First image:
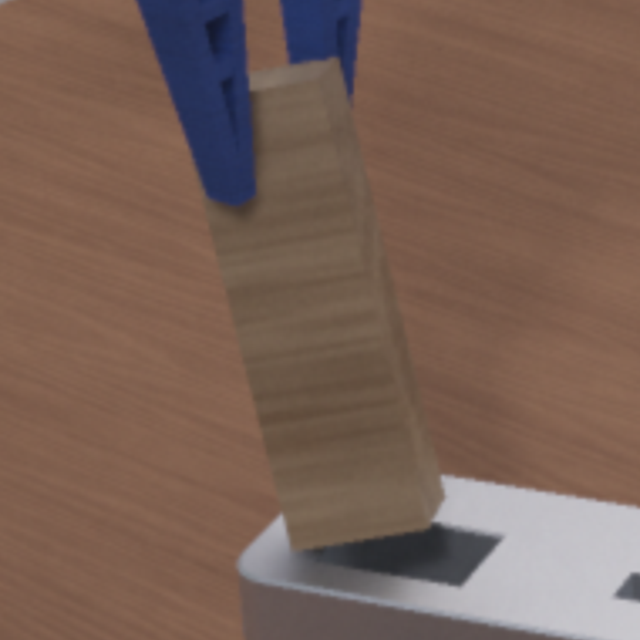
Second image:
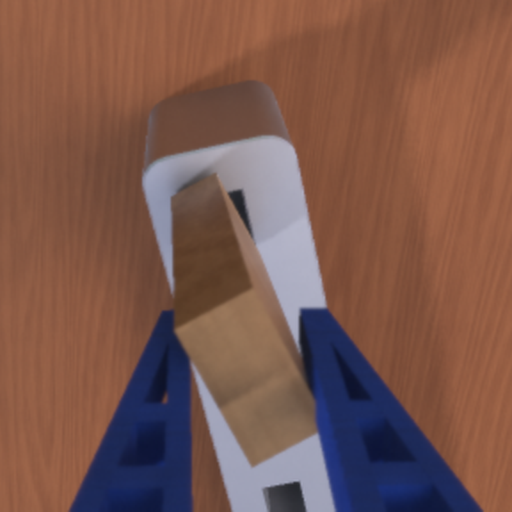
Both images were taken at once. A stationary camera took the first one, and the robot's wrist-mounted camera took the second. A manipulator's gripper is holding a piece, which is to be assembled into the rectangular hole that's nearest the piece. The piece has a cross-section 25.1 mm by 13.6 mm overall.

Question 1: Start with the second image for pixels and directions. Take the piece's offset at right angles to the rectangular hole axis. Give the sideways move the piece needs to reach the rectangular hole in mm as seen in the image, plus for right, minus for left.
+1.1 mm

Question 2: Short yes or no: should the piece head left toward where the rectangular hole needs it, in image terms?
No

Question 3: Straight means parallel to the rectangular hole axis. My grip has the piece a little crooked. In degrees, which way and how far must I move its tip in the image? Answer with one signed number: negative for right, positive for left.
-2°

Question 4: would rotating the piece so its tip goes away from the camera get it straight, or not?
no

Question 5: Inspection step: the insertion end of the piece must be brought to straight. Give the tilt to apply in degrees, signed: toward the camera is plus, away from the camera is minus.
13°

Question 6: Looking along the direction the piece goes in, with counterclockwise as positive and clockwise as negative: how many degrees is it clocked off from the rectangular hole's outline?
15°

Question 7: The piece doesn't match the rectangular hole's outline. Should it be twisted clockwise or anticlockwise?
clockwise

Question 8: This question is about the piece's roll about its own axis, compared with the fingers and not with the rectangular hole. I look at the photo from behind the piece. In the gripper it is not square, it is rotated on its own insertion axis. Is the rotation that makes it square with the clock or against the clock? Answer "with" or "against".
with

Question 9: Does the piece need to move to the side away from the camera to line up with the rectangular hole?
Yes

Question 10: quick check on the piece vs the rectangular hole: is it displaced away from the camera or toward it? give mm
toward the camera, 7.6 mm

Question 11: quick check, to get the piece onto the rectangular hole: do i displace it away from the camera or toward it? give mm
away from the camera, 7.6 mm
